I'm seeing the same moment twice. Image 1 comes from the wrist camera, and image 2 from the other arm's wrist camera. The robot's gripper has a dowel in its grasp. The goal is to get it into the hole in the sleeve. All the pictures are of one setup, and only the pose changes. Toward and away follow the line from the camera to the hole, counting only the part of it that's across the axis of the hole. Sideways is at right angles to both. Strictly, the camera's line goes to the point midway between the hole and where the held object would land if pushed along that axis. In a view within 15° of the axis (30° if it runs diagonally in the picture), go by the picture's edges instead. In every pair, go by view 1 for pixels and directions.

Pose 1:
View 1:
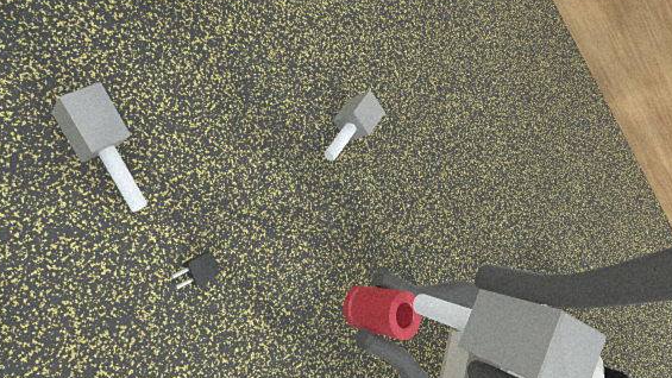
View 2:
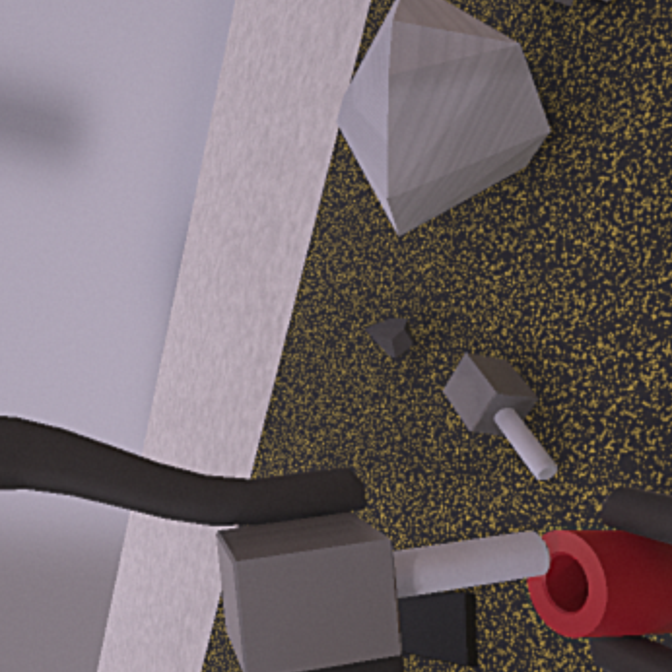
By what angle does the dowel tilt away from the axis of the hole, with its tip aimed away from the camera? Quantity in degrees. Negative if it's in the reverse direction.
10
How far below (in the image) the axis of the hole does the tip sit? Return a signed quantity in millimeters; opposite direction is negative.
-5
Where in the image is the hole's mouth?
[405, 315]

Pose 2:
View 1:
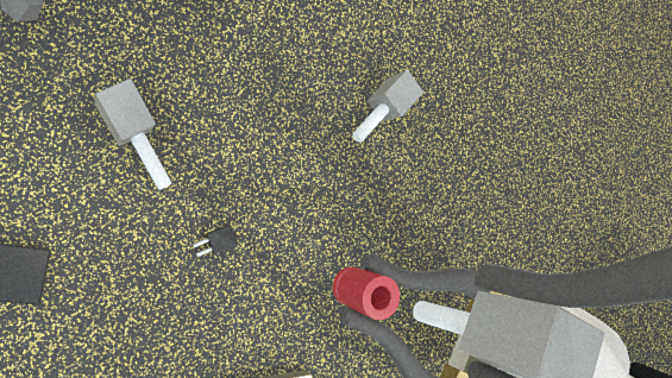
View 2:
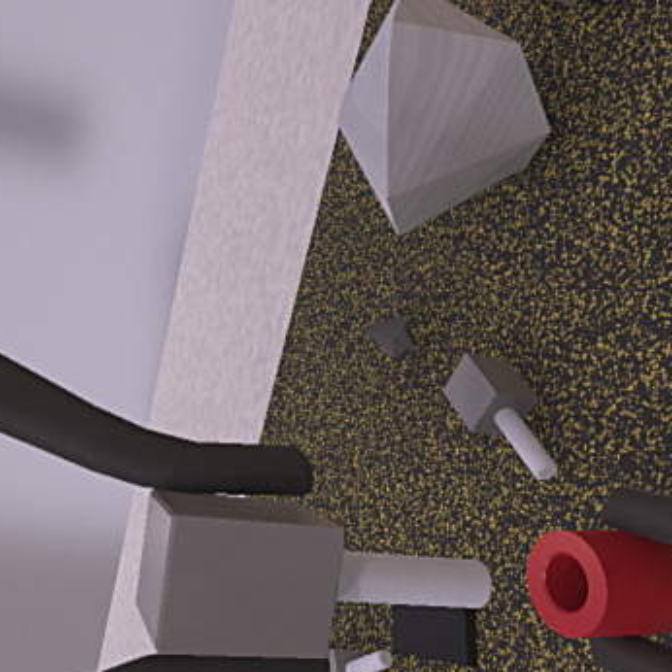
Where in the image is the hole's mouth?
[381, 298]
